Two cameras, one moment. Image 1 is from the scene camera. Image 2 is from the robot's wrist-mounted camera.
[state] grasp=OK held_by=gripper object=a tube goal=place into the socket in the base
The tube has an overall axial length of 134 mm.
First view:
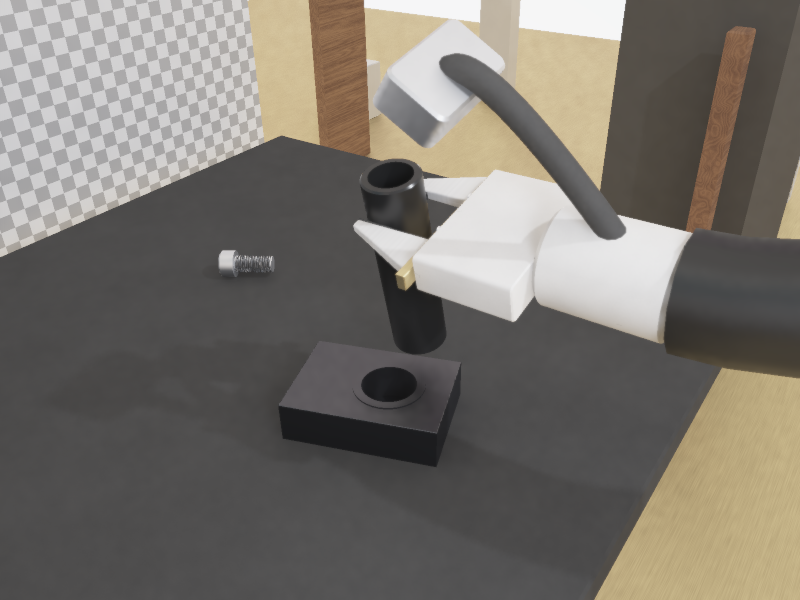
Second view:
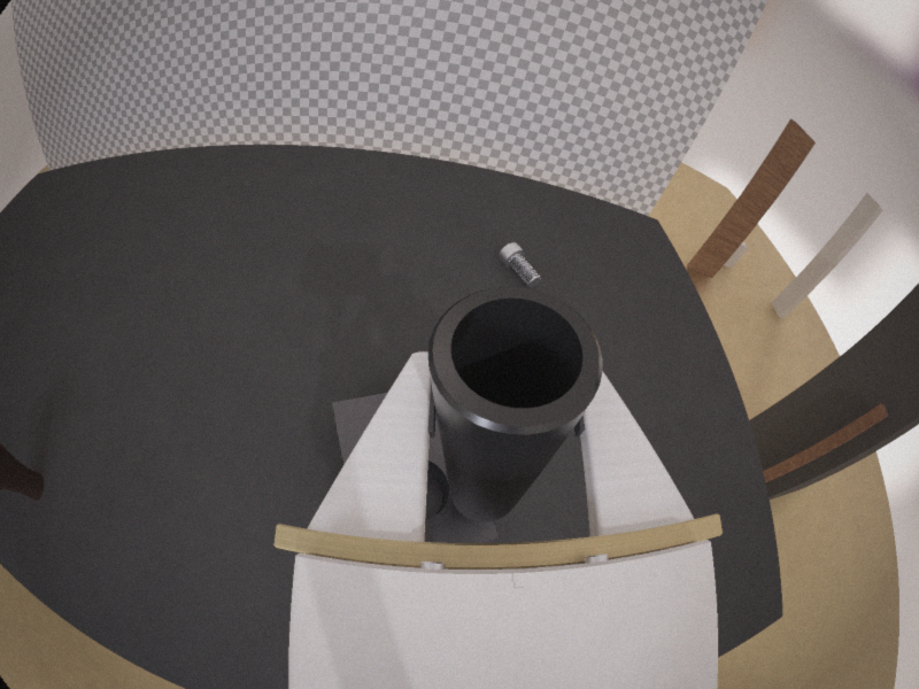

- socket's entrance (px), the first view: (389, 383)
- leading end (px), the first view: (420, 335)
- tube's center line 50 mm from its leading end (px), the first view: (410, 282)
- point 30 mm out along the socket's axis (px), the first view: (387, 348)
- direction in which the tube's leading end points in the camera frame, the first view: [0.15, 0.73, 0.66]
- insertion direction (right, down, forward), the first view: [0.02, 0.84, 0.53]
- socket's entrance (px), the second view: (416, 488)
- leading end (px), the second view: (484, 488)
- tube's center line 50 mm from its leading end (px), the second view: (491, 463)
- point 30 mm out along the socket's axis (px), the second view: (421, 477)
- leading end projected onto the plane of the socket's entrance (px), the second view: (475, 495)
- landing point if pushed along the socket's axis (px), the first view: (420, 359)
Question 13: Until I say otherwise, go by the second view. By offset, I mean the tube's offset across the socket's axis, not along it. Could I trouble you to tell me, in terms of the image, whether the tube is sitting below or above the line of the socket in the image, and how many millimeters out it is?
Below, 2.4 mm
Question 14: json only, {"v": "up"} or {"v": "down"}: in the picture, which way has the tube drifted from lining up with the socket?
{"v": "down"}
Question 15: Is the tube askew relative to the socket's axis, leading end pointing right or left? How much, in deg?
right, 12°
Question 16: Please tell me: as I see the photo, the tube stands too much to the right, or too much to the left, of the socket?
Too much to the right
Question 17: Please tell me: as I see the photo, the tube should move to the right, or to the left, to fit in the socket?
To the left
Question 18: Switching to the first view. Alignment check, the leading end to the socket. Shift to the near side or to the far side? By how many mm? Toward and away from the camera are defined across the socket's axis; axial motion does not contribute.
near side, 27.6 mm
